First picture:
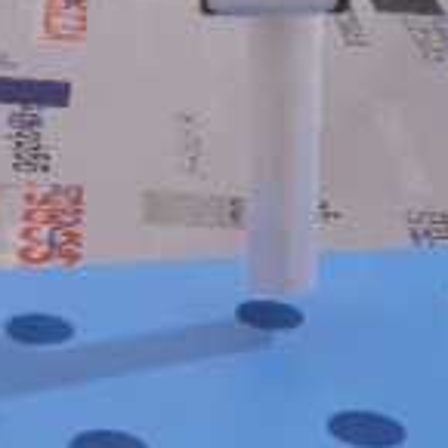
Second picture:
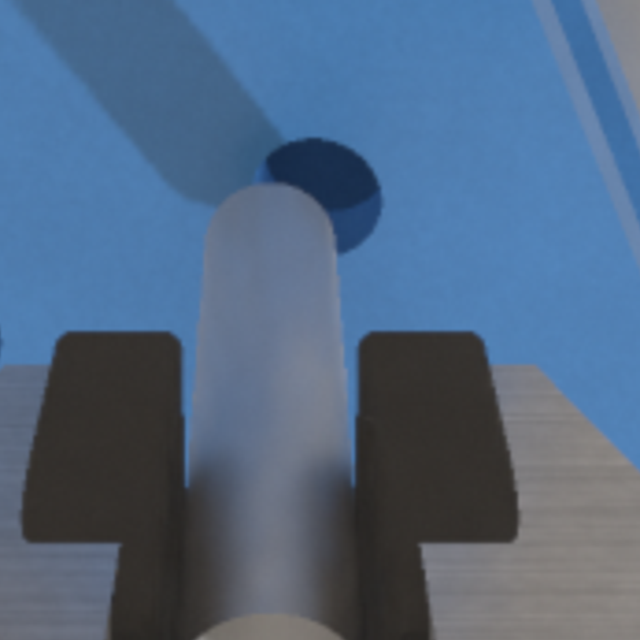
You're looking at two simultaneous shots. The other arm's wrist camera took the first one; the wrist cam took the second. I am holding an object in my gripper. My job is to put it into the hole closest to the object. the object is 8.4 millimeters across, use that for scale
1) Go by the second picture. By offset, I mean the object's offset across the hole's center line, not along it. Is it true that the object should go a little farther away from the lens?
No

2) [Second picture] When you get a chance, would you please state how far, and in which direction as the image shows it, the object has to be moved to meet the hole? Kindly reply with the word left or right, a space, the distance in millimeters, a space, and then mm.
right 2.1 mm

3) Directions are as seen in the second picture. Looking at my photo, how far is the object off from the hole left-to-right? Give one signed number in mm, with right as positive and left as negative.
-2.1 mm

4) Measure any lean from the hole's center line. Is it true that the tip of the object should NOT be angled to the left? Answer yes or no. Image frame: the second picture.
yes

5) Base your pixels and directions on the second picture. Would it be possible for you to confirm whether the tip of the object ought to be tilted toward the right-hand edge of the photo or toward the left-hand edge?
It ought to be tilted toward the right-hand edge.

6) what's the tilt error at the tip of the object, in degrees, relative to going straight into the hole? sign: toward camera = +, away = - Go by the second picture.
-8.9°

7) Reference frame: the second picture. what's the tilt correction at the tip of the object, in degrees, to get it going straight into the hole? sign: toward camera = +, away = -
+8.9°

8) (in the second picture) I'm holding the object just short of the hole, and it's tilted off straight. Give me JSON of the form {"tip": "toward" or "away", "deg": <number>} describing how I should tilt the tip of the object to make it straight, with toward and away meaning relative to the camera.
{"tip": "toward", "deg": 8.9}
